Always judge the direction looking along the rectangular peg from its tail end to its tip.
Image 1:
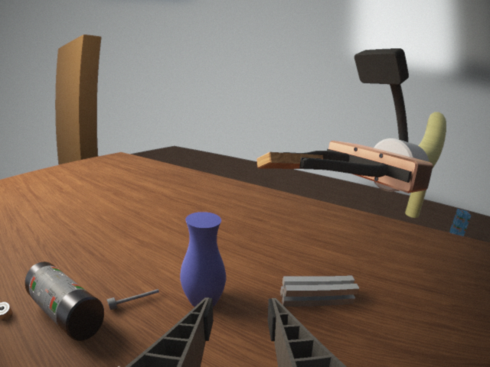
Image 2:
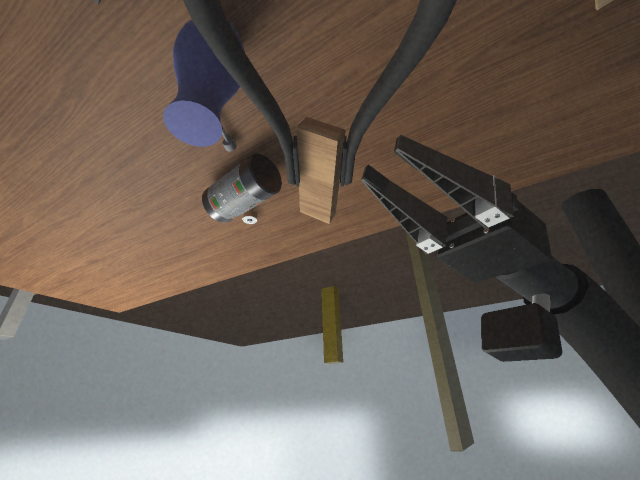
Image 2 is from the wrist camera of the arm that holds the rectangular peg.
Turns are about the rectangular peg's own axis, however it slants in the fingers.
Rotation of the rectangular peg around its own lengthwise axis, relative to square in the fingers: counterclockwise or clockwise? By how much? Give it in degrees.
26.1° clockwise
